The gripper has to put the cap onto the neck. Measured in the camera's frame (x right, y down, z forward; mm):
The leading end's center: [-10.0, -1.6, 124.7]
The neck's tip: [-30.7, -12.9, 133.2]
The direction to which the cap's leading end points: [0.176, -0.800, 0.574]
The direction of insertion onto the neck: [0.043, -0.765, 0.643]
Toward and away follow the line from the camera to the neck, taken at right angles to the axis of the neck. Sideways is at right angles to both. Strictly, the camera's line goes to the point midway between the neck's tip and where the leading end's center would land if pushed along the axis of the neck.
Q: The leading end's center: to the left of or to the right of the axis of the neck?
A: Right
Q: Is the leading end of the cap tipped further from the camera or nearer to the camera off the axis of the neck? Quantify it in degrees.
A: Nearer, 6°
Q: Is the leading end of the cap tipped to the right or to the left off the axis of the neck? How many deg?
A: Right, 6°
